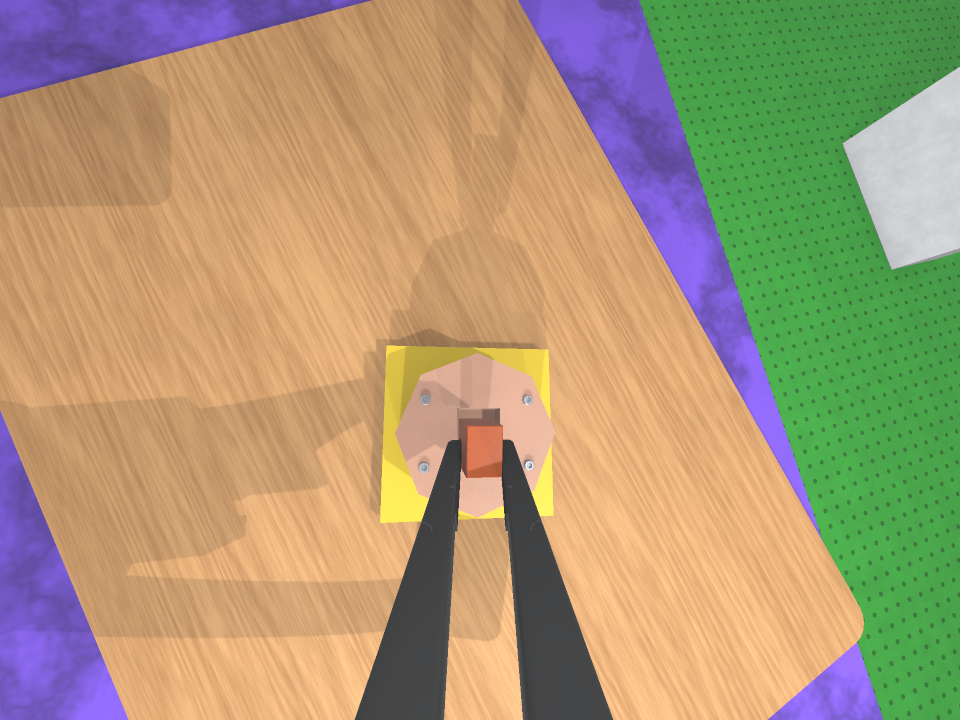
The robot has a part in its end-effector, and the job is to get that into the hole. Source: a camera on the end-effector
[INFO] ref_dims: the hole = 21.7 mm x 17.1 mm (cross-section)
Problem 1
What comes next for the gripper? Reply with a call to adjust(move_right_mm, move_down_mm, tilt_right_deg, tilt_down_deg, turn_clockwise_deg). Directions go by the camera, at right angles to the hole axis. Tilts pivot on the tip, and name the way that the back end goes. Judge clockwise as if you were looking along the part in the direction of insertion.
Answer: adjust(3.4, -1.0, -1, -5, 0)

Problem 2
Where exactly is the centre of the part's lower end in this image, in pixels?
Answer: (473, 440)

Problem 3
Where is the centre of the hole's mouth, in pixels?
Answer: (478, 435)

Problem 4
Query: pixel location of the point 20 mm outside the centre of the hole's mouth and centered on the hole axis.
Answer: (487, 438)

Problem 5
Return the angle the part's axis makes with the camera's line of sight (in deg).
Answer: 11.9°

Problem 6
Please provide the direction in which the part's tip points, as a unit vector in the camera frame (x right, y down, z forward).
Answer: [-0.17, 0.06, 0.98]

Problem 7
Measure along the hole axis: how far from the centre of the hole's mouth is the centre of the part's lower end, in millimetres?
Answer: Unclear from nearly end-on: about 2 to 19 mm. A side view would help.

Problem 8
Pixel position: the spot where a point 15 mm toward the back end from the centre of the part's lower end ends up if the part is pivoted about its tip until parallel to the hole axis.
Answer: (479, 442)

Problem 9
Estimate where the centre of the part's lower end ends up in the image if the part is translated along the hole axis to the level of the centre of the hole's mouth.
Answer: (470, 438)

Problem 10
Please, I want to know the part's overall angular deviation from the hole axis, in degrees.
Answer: 5.0°
